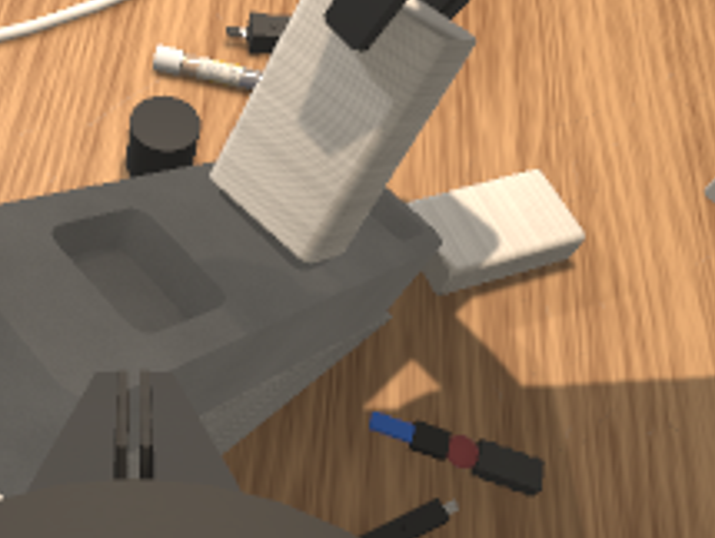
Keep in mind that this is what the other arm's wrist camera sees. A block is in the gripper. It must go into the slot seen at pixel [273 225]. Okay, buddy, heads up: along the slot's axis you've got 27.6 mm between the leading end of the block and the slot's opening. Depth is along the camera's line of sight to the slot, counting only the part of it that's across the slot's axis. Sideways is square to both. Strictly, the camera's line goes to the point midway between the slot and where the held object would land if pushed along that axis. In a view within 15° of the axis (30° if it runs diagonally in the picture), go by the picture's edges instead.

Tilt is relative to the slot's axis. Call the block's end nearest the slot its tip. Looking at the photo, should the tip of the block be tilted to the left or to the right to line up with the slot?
To the left.
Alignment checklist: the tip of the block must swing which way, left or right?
left
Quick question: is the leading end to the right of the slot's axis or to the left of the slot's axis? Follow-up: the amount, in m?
left, 0.001 m
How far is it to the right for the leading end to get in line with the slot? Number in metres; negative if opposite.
0.001
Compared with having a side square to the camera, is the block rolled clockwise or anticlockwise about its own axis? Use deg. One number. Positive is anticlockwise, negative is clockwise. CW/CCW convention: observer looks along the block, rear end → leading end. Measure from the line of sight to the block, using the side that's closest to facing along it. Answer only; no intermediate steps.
-25
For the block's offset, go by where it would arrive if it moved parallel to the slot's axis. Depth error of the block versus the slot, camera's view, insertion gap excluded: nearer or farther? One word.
nearer
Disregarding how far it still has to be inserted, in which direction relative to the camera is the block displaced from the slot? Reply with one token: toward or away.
toward
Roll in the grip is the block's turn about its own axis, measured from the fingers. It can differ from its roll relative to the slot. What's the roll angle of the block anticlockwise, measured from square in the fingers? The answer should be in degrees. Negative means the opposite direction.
0
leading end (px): [274, 214]
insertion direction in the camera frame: [-0.44, 0.74, 0.52]
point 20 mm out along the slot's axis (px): [309, 173]
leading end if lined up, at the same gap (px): [324, 152]
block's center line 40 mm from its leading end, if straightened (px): [371, 77]
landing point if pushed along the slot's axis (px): [217, 295]
